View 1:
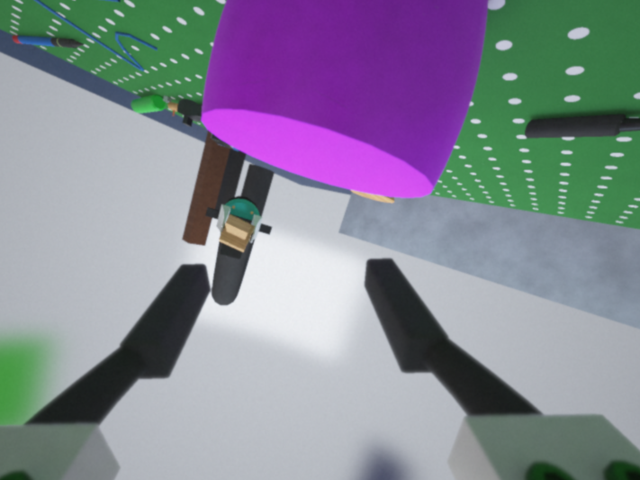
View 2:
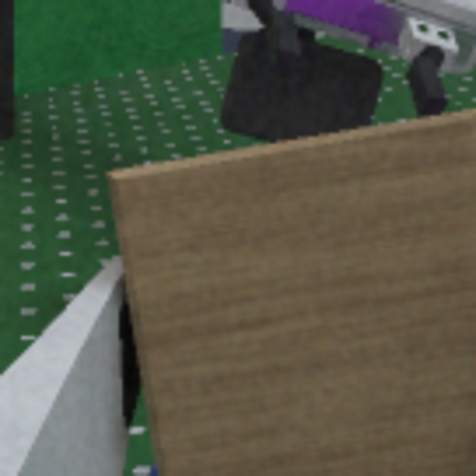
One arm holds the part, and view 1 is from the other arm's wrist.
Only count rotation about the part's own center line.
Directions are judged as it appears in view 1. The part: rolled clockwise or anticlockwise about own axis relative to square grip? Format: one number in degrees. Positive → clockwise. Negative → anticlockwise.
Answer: 10

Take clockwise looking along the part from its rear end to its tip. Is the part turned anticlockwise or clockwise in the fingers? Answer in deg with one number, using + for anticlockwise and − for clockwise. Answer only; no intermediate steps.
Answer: 10

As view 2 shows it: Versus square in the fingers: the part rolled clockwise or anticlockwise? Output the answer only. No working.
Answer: anticlockwise

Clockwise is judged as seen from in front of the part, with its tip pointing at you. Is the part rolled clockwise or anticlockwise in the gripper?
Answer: clockwise
